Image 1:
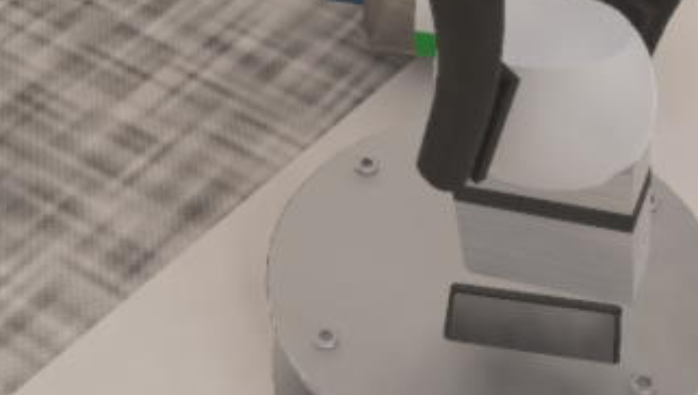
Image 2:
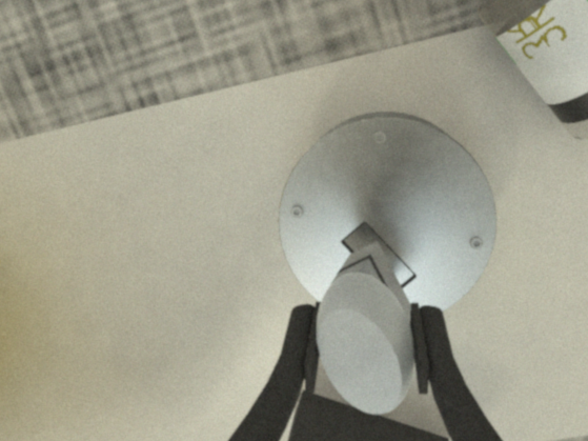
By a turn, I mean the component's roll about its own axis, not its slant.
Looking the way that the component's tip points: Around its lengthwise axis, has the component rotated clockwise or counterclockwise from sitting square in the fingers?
Counterclockwise

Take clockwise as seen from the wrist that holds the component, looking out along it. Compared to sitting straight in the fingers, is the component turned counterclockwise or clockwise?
Counterclockwise

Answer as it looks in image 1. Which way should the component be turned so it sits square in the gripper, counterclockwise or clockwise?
Clockwise

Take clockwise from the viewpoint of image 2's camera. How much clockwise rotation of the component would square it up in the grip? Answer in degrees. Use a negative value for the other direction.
29
